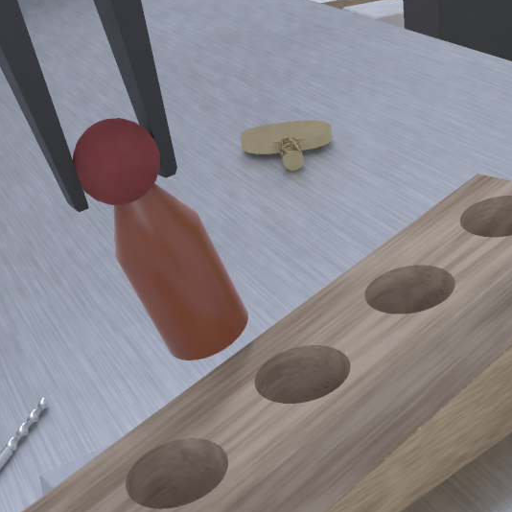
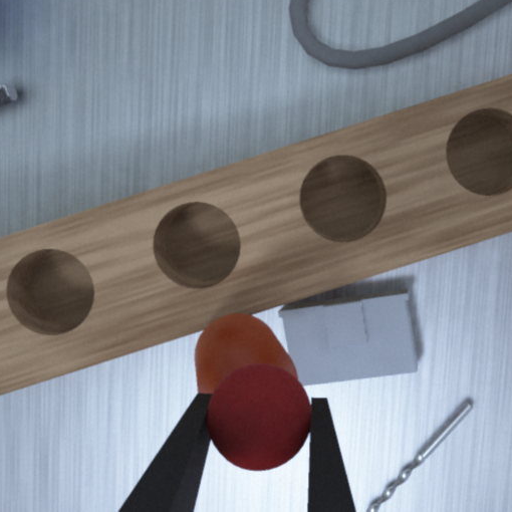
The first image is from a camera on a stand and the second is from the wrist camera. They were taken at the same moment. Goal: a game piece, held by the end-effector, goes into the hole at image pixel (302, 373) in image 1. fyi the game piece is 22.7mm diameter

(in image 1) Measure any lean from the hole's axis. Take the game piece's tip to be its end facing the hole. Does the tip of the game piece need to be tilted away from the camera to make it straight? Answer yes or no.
no
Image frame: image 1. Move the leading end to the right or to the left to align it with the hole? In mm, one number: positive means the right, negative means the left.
20
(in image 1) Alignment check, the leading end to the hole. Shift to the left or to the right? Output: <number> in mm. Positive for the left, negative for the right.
-20
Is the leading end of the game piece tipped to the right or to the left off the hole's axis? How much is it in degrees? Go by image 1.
Right, 10 deg
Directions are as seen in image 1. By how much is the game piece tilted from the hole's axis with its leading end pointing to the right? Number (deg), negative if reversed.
10
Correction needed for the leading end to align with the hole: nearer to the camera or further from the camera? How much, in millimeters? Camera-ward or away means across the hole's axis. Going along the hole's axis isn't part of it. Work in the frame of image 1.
Nearer, 24 mm
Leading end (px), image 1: (208, 331)
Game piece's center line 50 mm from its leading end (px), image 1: (123, 175)
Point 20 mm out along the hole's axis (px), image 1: (285, 304)
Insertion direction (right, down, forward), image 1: [0.22, 0.86, 0.47]
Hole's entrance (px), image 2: (196, 245)
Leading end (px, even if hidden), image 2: (237, 354)
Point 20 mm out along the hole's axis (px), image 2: (183, 251)
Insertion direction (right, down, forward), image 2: [-0.02, -0.06, 1.00]
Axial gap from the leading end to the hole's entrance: 4 mm
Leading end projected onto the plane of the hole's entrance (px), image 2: (238, 351)
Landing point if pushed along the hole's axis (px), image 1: (211, 343)
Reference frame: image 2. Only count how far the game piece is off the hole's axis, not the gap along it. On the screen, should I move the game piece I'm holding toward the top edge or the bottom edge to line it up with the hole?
top
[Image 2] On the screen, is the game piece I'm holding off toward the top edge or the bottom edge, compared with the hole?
bottom
